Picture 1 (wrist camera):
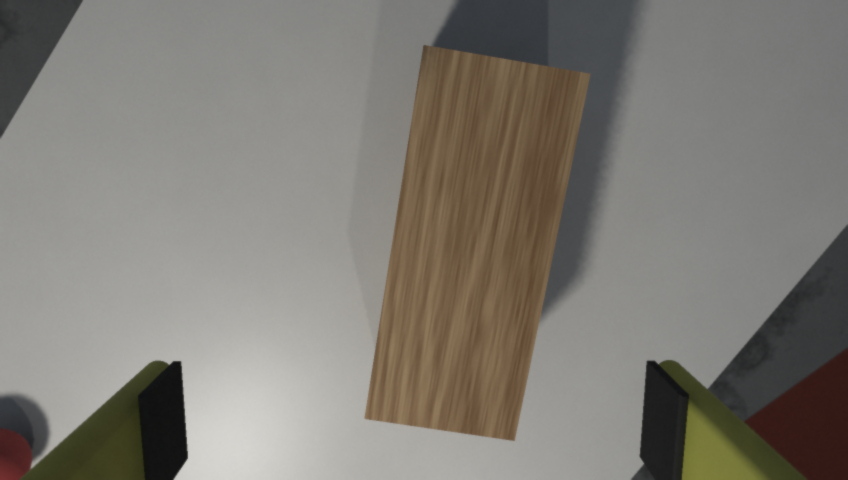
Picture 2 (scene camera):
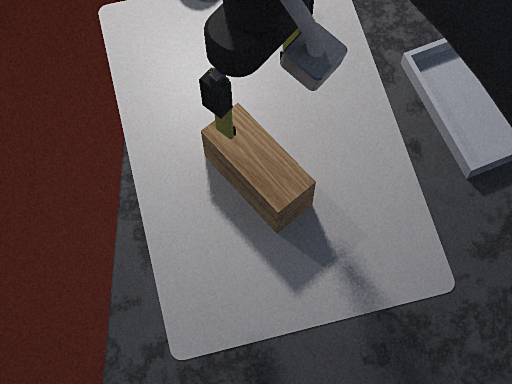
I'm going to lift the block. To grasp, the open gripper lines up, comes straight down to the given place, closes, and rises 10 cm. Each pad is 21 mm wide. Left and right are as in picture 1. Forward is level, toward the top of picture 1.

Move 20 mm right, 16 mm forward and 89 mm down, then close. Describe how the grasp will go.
It's held firmly, and lifts cleanly.
